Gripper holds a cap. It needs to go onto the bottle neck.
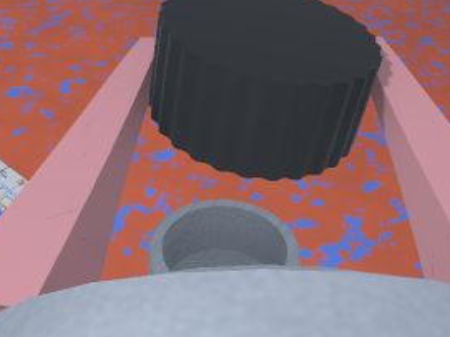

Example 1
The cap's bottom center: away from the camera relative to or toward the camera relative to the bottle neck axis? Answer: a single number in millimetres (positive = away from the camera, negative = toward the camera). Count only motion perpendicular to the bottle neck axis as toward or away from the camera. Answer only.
6
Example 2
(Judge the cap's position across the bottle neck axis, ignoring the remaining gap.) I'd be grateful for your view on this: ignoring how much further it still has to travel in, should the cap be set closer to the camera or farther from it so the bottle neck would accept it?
closer
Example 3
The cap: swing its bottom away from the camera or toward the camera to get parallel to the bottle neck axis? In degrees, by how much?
Toward, 1°
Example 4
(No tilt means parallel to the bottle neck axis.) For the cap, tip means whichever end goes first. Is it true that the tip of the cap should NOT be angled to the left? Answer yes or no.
yes
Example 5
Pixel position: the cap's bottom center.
(253, 111)
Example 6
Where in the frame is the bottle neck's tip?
(224, 247)
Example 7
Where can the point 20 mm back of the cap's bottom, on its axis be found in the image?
(271, 30)
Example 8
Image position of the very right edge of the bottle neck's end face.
(298, 253)
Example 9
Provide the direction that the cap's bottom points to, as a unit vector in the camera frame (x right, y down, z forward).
[-0.20, 0.88, 0.42]
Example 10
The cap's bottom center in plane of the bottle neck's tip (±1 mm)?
No
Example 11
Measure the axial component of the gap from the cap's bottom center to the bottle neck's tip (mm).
38 mm
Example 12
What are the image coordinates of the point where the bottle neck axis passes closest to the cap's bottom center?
(234, 124)
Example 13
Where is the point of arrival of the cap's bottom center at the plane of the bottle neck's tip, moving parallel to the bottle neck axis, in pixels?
(241, 232)
